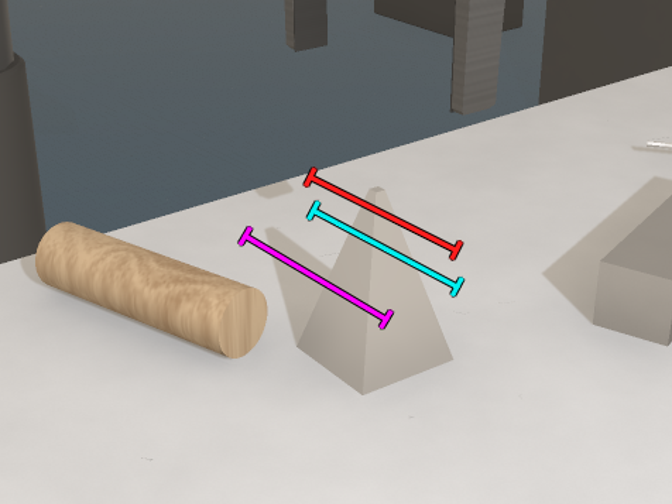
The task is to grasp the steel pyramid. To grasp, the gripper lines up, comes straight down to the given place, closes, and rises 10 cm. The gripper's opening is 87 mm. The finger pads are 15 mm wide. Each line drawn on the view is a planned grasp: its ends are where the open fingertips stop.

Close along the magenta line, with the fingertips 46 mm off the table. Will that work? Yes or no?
No
